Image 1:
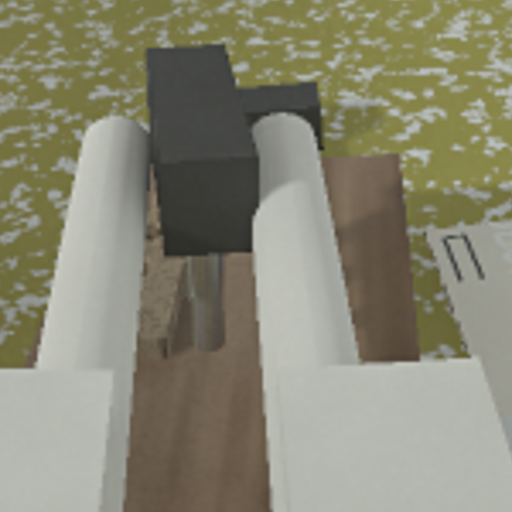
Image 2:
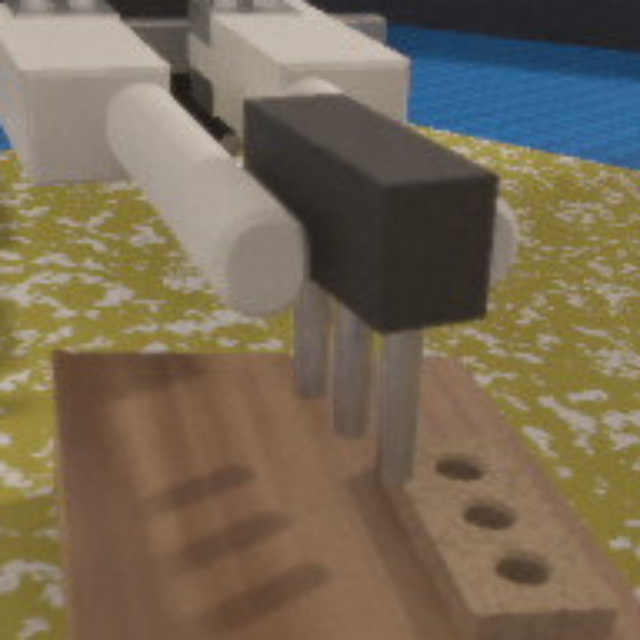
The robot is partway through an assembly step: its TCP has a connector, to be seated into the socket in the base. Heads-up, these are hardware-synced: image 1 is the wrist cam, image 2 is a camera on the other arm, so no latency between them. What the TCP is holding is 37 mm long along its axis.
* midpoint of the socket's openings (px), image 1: (133, 267)
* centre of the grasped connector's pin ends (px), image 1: (201, 296)
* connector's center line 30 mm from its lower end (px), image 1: (196, 134)
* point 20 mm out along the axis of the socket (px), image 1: (117, 170)
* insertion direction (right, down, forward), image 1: [0.10, 0.93, 0.34]
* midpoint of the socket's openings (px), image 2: (488, 513)
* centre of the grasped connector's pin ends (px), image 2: (350, 430)
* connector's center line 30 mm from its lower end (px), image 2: (359, 192)
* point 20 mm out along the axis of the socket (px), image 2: (518, 361)
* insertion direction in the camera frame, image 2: [-0.13, 0.84, 0.52]
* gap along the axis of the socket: 4 mm
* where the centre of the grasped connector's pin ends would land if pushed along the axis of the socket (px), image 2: (347, 459)
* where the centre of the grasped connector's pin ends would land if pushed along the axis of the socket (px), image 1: (203, 315)
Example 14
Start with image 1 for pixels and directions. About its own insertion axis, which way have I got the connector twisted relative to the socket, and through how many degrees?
Counterclockwise, through 12.5 degrees.
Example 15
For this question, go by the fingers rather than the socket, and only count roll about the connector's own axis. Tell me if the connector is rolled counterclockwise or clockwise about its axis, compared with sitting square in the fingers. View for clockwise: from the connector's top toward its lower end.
counterclockwise
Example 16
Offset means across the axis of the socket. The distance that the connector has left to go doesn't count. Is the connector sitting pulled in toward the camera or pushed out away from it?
Pulled in toward the camera, 17 mm.
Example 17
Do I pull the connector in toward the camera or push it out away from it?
Push it out away from the camera, 17 mm.
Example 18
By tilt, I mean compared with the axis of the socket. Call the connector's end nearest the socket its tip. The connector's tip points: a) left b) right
a
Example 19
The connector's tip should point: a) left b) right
b
